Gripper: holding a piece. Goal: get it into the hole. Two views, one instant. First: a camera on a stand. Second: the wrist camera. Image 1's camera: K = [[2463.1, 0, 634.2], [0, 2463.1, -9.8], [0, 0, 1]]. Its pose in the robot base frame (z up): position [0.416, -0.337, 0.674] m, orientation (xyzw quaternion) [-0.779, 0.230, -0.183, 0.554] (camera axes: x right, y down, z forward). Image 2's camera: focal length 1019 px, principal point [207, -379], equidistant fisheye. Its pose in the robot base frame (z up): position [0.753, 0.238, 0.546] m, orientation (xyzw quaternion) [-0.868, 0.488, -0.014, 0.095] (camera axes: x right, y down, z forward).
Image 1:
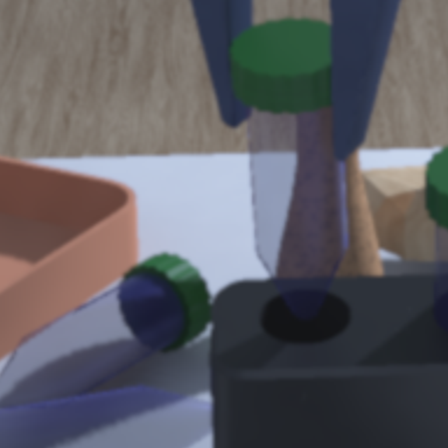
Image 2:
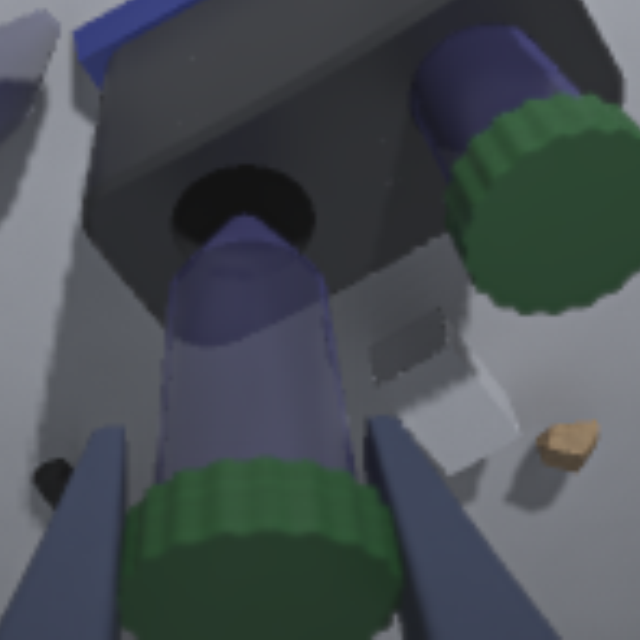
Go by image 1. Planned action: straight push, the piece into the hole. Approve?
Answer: Yes. It's lined up and straight, so slide it straight in.
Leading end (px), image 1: [305, 312]
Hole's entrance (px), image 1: [305, 316]
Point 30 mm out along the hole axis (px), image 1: [303, 224]
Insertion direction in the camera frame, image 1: [-0.05, 0.87, 0.49]
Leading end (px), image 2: [244, 229]
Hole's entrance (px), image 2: [243, 224]
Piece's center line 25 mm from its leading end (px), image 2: [248, 314]
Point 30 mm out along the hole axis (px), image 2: [255, 327]
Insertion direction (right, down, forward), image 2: [-0.03, 0.02, 1.00]
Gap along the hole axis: 1.3 mm
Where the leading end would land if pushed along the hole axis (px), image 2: [244, 225]
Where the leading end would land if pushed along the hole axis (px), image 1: [305, 316]
